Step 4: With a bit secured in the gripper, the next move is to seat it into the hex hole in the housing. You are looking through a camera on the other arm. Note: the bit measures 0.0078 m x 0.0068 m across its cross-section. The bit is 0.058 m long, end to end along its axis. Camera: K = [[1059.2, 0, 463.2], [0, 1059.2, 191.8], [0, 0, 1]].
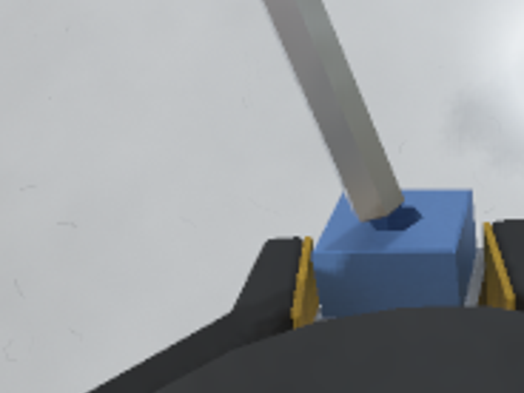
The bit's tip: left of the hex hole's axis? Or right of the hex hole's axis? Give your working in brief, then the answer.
Leading end at (380, 209), hex hole at (395, 218)
Gap along the axis ≈ 2.2 mm
Pushed straight in, it lands at (382, 223)
Its miss has a component of 13.7 px left
Scale that way ≈ 7.24 px/mm
Offset = 13.7 / 7.24 = 1.9 mm
Answer: Left

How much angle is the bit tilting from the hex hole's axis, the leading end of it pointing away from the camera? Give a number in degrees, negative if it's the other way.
-4

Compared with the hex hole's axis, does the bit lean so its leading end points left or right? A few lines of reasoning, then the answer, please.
Leading end at (380, 209)
20 mm back along its center line: (324, 78)
If it were straight, that would be at (362, 72)
The difference has a component of 39.1 px left
At about 7.79 px/mm, that's 39.1 / 7.79 = 5.0 mm
Its back end leans asin(5.0 / 20) = 14° that way, so its leading end points right
Answer: Right

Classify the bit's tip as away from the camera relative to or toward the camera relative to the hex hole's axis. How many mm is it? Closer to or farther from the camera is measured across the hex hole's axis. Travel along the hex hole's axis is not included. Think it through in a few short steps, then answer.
Leading end at (380, 209), hex hole at (395, 218)
Gap along the axis ≈ 2.2 mm
Pushed straight in, it lands at (382, 223)
Its miss has a component of 4.2 px toward the camera
Scale that way ≈ 3.38 px/mm
Offset = 4.2 / 3.38 = 1.2 mm
Answer: Toward, 1.2 mm
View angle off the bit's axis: 67 degrees
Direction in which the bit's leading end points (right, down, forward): [0.33, 0.86, 0.40]
